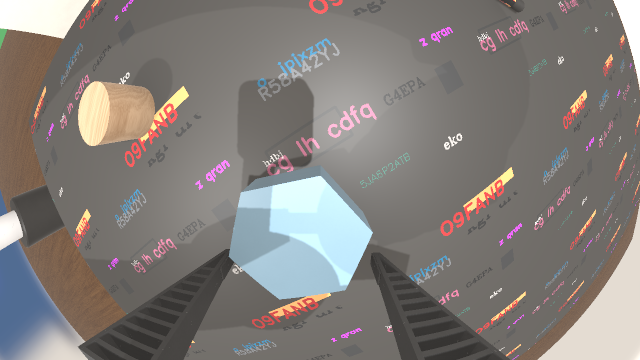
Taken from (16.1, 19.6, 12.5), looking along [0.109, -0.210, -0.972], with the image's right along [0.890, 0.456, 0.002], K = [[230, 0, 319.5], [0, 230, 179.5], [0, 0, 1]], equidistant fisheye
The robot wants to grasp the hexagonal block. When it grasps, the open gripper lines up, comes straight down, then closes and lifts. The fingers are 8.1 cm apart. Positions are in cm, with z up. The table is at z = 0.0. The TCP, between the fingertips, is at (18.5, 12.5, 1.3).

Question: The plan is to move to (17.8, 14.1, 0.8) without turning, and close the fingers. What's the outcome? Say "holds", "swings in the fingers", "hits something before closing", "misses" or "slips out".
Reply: holds
